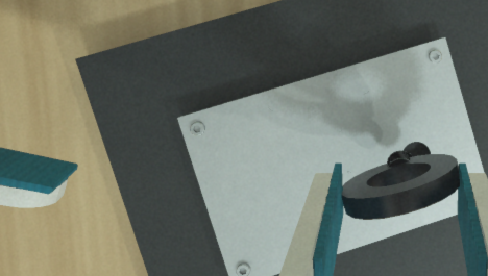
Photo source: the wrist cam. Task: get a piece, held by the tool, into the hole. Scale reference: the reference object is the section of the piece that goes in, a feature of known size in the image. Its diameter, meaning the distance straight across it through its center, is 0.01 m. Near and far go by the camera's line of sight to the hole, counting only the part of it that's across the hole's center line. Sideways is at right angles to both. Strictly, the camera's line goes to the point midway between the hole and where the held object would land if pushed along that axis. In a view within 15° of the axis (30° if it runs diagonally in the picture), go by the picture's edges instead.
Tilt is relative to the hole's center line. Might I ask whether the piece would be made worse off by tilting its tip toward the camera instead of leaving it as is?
No
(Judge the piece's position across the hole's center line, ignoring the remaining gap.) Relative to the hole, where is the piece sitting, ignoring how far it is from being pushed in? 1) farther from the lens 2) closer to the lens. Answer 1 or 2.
2
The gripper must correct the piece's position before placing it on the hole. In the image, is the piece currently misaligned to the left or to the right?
To the left
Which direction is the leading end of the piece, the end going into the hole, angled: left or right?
right
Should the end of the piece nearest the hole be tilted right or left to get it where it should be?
left
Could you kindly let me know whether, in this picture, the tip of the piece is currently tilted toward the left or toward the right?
The tip is tilted toward the right.
